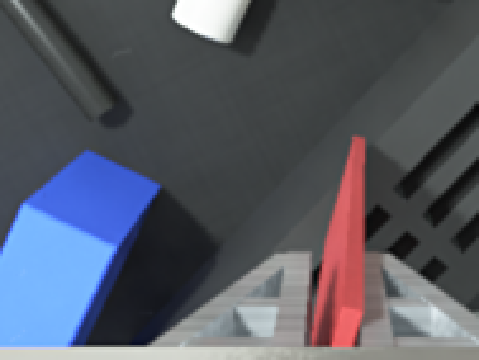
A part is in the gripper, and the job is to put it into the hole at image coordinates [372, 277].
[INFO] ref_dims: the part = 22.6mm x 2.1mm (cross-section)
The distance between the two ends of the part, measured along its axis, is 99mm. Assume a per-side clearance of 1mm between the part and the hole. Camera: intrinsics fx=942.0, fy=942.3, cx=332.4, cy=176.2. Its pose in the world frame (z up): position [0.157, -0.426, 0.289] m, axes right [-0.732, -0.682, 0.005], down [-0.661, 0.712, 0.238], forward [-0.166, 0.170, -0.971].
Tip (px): [344, 190]
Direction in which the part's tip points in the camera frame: [0.03, -0.21, 0.98]
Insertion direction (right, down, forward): [-0.01, -0.24, 0.97]
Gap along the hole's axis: 2.3 mm
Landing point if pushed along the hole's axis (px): [344, 187]
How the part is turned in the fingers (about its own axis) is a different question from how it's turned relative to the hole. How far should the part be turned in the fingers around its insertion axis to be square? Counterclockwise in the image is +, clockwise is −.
15°
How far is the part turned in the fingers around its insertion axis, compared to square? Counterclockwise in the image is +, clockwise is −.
-15°
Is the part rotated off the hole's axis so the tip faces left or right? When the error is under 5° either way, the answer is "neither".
neither
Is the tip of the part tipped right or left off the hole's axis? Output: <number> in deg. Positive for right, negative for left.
+2
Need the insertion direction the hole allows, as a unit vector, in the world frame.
[0.00, 0.00, -1.00]
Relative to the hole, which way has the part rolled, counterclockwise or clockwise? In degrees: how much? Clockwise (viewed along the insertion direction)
28° counterclockwise
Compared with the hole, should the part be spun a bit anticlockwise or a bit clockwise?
clockwise
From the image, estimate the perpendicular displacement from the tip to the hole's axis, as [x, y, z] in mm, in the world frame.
[-17.4, 10.1, 0.0]
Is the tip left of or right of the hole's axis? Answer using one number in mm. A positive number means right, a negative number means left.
-3.7
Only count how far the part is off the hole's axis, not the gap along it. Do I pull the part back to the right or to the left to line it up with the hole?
right
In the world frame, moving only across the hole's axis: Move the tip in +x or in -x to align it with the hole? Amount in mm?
17.4 mm -x
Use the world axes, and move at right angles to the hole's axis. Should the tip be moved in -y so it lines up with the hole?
No
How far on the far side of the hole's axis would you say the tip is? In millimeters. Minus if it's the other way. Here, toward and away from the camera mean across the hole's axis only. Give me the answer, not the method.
-19.8
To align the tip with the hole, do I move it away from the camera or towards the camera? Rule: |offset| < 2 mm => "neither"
Away
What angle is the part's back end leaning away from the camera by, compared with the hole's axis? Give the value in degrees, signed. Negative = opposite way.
-2
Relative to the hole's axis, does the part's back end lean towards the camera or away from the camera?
Towards
